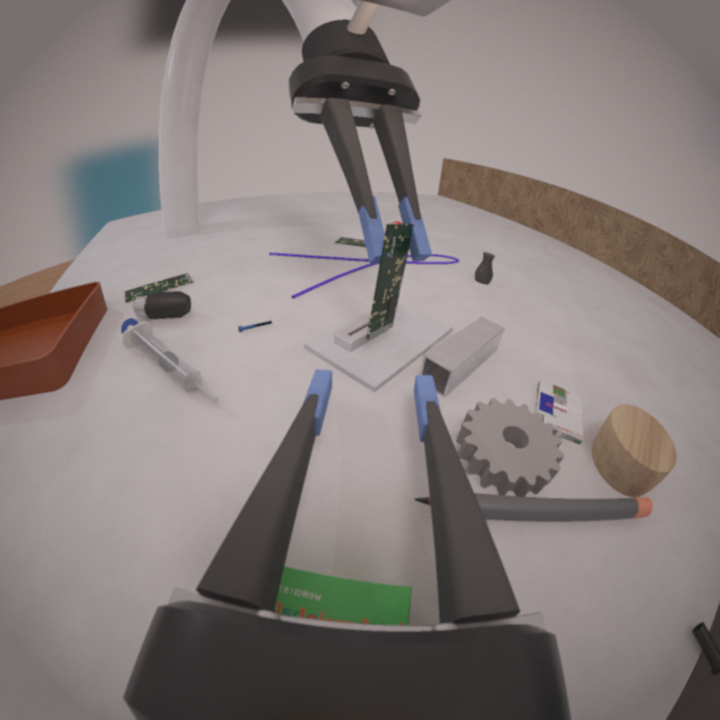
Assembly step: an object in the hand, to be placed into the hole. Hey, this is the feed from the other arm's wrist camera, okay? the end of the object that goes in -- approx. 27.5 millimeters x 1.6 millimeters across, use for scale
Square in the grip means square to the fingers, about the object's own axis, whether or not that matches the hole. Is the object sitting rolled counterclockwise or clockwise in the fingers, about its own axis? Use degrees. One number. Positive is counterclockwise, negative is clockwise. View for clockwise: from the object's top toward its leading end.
30

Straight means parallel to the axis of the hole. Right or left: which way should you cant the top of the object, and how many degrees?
Left, 3 degrees

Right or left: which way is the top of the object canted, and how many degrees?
Right, 3 degrees

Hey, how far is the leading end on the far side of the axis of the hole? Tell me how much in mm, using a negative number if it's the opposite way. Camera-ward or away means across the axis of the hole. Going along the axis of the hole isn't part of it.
-7.7

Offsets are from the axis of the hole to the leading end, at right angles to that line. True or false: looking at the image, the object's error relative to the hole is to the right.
True

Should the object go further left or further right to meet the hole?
left

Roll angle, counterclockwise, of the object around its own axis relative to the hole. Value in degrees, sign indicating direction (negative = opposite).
2

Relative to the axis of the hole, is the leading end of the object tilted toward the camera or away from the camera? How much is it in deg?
Toward, 5°

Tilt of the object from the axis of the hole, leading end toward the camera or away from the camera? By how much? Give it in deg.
Toward, 5°
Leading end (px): x=380, y=332
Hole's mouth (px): x=363, y=326
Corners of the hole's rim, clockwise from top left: x=347, y=333, x=375, y=318, x=378, y=320, x=350, y=335
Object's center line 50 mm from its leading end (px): x=395, y=255
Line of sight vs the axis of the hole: 59°
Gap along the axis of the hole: 1.5 mm
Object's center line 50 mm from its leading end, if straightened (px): x=390, y=257
